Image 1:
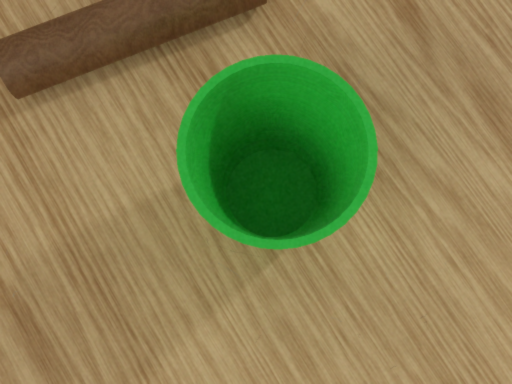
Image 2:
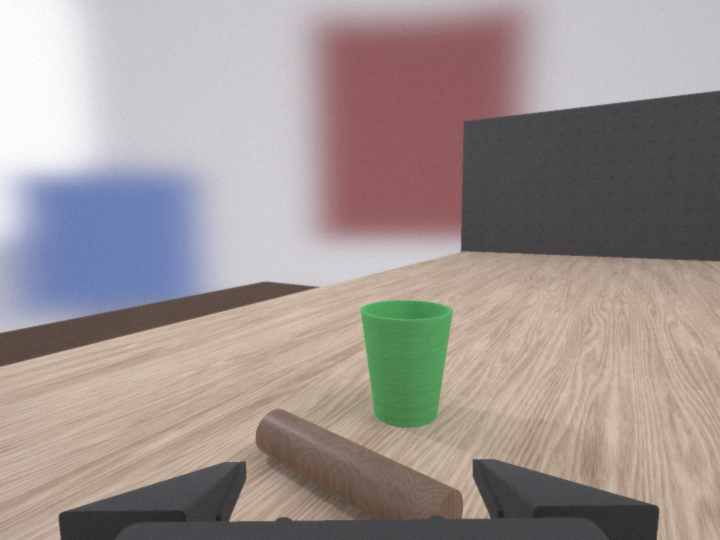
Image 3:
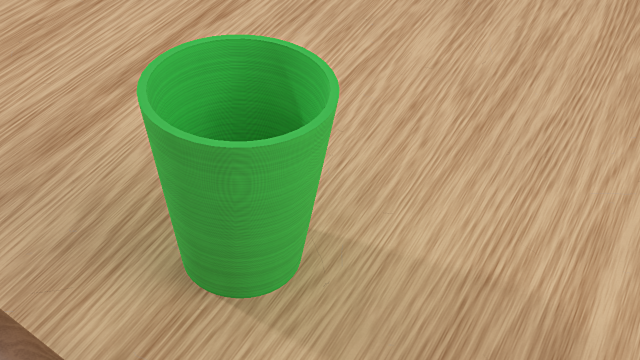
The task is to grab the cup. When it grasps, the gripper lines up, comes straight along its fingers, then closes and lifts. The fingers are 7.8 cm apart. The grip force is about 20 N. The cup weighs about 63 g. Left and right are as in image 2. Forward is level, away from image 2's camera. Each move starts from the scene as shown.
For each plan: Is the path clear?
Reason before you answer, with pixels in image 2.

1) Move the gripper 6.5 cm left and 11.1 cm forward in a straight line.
Path of the gripper's tip: [359, 468] to [252, 360]
Height above the table: 8.2 cm to 8.2 cm
Nothing is in the way.
Answer: Yes.

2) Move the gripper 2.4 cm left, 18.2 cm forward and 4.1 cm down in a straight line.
Path of the gripper's tip: [359, 468] to [329, 379]
Height above the table: 8.2 cm to 4.1 cm
After 12.7 cm, the body of the gripper hits the wooden rod at [419, 483].
Answer: No.

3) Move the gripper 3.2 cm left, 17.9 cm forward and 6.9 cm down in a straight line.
Path of the gripper's tip: [359, 468] to [319, 415]
Height above the table: 8.2 cm to 1.3 cm
After 10.2 cm, a finger hits the wooden rod at [446, 496].
Answer: No.
